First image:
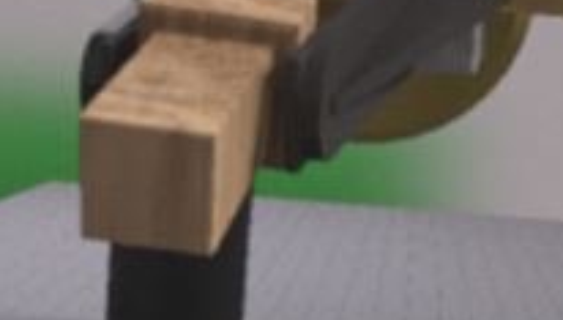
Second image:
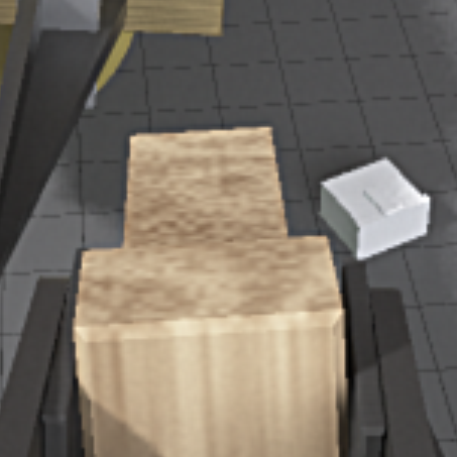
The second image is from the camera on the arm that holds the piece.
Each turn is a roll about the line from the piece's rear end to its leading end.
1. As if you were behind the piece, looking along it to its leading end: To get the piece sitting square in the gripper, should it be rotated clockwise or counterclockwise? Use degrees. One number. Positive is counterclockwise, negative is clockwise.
-5
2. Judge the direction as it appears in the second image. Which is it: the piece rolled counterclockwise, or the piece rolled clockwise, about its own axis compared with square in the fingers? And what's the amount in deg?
counterclockwise, 5°
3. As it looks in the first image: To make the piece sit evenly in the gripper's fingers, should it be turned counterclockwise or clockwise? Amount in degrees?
counterclockwise, 5°
